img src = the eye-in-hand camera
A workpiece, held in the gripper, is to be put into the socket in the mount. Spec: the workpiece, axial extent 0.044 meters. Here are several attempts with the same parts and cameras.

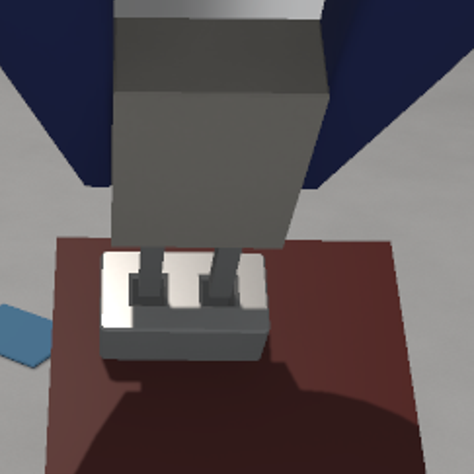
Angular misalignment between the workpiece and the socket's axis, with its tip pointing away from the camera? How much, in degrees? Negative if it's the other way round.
0
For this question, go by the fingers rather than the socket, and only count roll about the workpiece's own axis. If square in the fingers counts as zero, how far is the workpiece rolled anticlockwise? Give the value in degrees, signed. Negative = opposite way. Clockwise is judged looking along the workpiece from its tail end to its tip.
0
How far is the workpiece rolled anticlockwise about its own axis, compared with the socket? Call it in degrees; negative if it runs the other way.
0
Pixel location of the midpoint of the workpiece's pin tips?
[184, 288]
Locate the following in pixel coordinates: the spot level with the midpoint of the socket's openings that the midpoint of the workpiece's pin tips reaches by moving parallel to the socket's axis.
[183, 289]

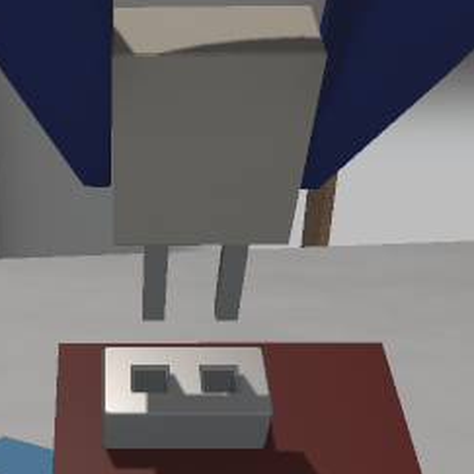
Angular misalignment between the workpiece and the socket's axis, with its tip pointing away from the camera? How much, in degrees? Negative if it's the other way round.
0
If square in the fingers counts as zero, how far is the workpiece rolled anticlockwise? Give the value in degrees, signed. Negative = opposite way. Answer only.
0
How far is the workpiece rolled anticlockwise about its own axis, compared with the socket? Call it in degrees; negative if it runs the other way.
-1
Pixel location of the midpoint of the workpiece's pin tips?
[189, 313]
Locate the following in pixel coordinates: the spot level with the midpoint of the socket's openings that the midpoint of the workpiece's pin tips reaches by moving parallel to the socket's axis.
[184, 358]

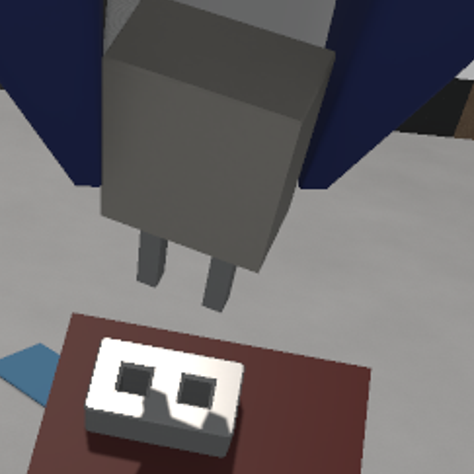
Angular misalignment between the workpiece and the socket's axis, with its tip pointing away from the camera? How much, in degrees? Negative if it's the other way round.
0
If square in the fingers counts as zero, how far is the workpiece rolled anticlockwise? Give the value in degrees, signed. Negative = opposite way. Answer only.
-24
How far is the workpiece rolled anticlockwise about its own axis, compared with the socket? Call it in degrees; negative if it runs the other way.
-13
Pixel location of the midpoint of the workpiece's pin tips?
[182, 289]
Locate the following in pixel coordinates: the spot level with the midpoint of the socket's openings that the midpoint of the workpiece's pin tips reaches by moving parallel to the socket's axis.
[172, 356]
